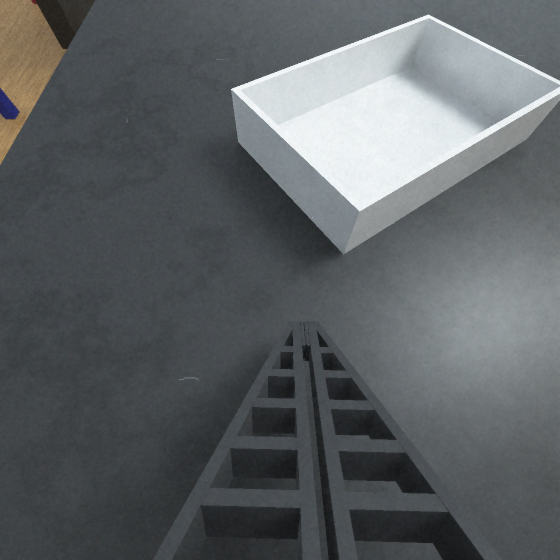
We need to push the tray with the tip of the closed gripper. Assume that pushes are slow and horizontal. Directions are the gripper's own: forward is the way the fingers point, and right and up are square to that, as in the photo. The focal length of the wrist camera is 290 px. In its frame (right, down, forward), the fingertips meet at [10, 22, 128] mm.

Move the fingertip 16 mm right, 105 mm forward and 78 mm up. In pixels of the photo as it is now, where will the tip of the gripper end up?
[324, 134]

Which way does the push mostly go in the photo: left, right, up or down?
up

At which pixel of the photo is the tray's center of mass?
[389, 125]

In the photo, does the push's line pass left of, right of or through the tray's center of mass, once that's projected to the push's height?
Left of it

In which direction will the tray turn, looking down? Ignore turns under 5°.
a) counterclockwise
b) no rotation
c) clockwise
c
